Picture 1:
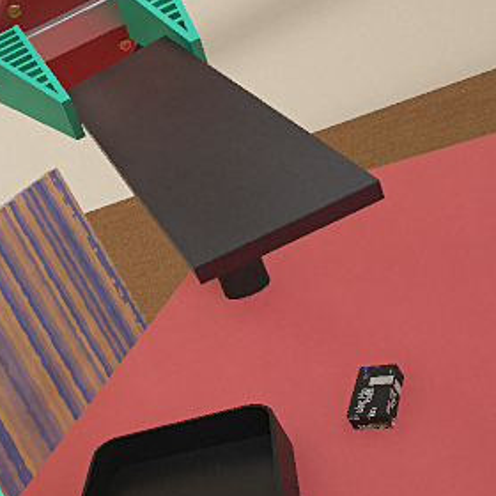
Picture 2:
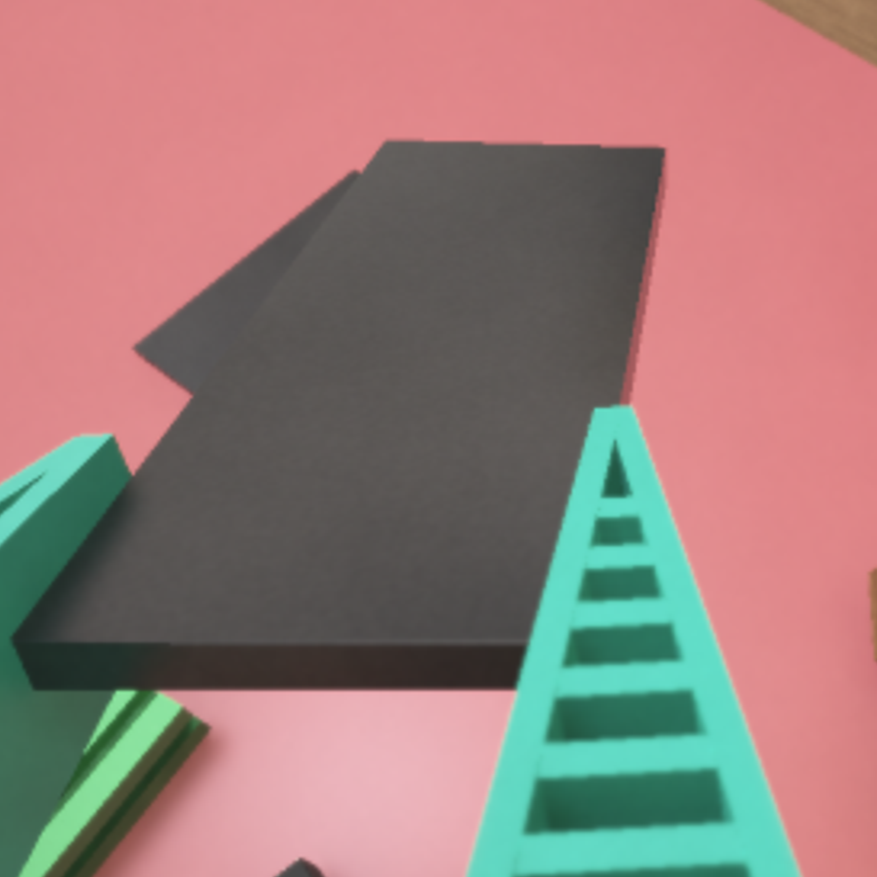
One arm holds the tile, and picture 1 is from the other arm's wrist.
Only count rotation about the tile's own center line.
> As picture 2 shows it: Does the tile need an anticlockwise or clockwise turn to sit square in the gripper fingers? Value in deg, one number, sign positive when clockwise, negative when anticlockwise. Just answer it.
-4.6
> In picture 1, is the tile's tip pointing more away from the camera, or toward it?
toward
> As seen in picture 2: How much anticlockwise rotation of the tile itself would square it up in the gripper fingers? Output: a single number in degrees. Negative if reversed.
4.6
